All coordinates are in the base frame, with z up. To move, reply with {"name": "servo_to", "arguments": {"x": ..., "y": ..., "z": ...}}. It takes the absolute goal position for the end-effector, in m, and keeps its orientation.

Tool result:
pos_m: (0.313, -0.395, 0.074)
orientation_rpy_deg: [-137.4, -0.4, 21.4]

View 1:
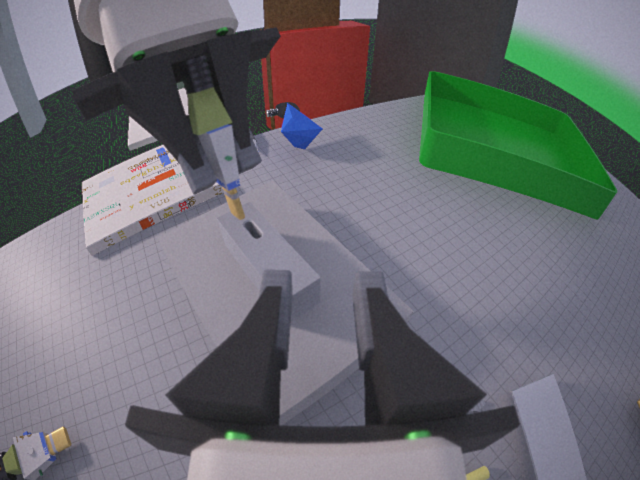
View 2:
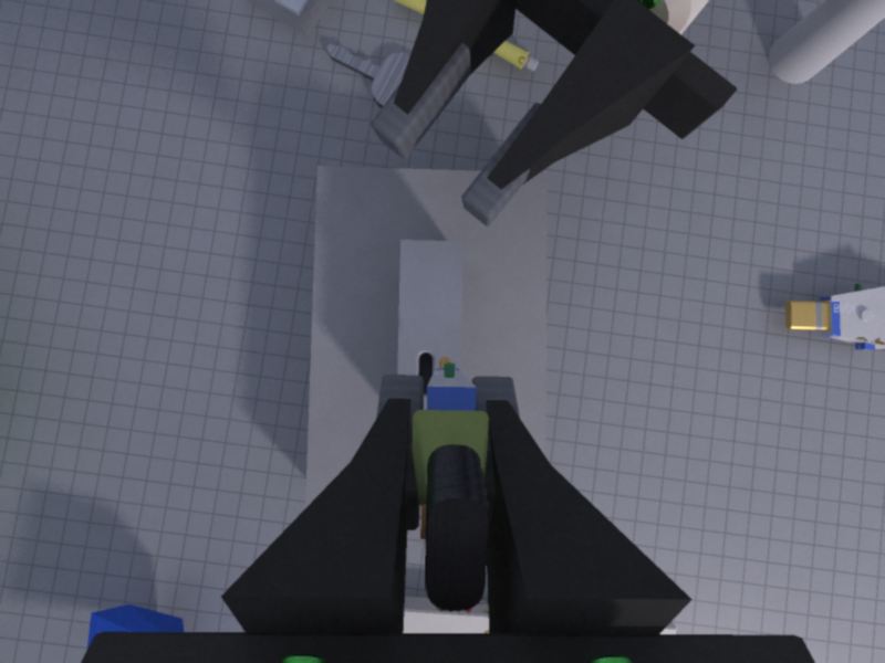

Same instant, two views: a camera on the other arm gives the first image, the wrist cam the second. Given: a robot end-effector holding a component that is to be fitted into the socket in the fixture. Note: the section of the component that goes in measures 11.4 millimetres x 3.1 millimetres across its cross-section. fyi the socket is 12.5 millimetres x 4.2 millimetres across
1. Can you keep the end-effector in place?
{"name": "servo_to", "arguments": {"x": 0.313, "y": -0.395, "z": 0.074}}
